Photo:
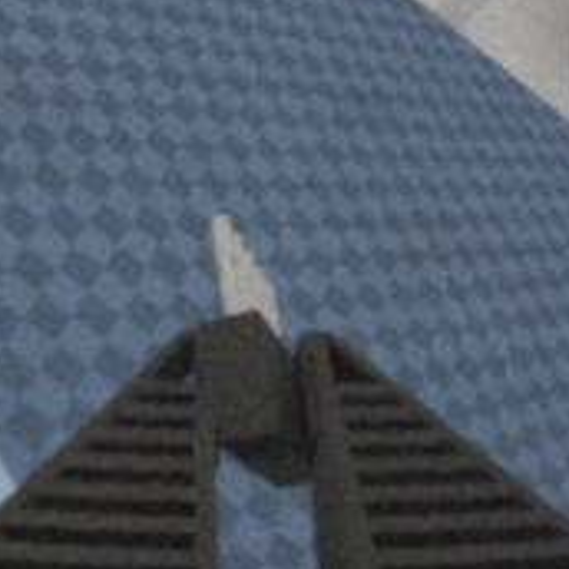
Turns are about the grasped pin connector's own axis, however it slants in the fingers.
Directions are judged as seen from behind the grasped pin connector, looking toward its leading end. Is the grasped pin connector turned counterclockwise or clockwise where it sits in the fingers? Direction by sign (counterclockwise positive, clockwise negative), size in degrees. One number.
17.9

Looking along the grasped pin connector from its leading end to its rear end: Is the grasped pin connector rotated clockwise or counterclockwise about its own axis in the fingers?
clockwise
